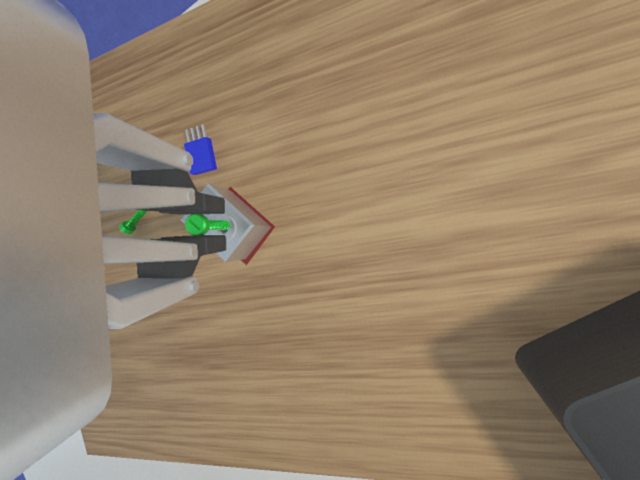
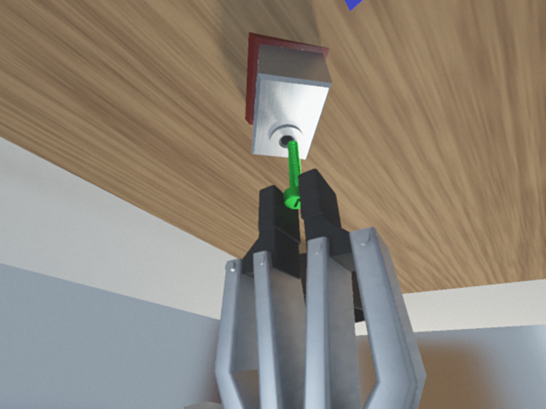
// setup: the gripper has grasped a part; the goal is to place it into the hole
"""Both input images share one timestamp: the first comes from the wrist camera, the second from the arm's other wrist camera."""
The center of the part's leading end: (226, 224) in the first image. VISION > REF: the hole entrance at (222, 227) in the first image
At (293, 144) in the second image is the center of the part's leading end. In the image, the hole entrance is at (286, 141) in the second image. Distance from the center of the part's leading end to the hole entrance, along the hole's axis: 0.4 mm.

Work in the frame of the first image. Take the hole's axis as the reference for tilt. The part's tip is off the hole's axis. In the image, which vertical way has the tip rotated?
Up
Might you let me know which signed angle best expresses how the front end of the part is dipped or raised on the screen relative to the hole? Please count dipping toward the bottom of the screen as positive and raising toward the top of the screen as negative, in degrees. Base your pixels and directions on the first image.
-2.6°
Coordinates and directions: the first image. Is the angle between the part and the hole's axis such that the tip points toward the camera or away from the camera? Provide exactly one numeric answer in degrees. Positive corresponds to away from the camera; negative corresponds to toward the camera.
4.1
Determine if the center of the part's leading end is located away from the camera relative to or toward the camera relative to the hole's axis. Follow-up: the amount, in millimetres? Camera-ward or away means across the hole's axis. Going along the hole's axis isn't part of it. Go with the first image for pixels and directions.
Toward, 2.8 mm
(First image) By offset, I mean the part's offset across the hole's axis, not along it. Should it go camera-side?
No.
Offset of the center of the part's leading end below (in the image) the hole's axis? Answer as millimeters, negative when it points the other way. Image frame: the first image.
-2.2
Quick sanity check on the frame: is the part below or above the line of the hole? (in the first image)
Above
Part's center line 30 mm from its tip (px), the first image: (201, 224)
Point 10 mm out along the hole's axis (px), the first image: (213, 227)
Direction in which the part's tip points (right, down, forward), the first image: [0.12, -0.07, 0.99]
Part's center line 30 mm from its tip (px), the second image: (296, 191)
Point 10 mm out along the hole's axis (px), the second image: (287, 154)
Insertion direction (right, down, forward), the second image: [-0.01, -0.81, 0.58]
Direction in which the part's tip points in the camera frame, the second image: [0.00, -0.86, 0.51]
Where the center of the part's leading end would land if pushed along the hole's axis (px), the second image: (292, 144)
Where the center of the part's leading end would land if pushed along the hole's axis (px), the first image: (226, 224)
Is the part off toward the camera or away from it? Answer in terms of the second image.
away
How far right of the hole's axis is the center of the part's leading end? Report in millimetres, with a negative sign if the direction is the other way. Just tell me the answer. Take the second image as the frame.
3.1
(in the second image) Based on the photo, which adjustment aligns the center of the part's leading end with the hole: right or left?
Left
